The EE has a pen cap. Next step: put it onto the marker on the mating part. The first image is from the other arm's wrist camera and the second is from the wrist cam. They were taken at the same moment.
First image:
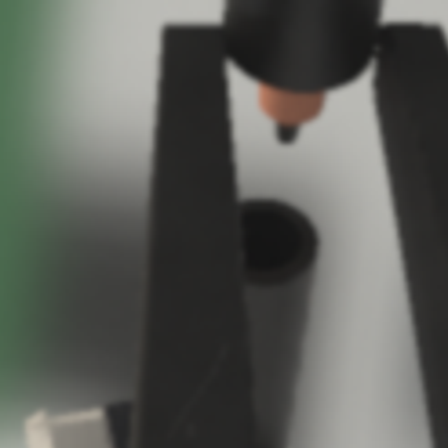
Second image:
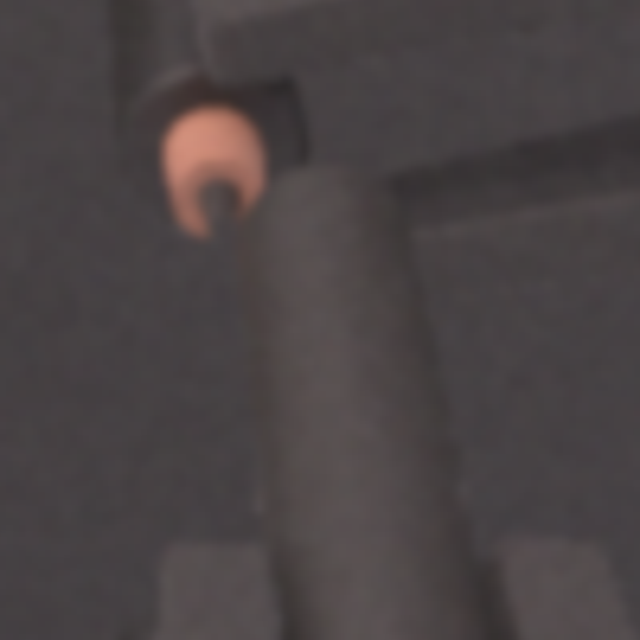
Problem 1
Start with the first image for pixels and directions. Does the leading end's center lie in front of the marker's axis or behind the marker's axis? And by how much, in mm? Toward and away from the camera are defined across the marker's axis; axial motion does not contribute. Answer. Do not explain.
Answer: in front, 7.3 mm
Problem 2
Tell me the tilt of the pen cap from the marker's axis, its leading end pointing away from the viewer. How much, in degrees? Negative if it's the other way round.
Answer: -1.6
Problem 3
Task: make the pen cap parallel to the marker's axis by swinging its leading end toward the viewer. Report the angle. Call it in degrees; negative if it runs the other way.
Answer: -1.6
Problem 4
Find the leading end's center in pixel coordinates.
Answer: [263, 239]
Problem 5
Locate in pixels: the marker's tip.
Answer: [286, 137]
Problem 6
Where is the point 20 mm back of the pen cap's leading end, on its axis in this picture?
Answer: [253, 342]
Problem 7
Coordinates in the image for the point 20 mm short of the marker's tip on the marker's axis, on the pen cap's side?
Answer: [270, 255]
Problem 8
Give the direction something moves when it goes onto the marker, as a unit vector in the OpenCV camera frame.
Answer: [0.02, -0.76, -0.65]
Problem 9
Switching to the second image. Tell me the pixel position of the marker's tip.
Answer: [223, 230]
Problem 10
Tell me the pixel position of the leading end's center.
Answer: [322, 239]
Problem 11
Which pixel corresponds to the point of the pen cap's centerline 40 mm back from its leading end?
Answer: [376, 587]
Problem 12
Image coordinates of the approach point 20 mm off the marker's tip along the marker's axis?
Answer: [241, 366]
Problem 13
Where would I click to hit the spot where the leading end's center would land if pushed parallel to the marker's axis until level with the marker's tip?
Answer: [311, 186]
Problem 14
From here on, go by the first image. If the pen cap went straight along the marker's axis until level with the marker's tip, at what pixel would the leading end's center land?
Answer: [269, 186]
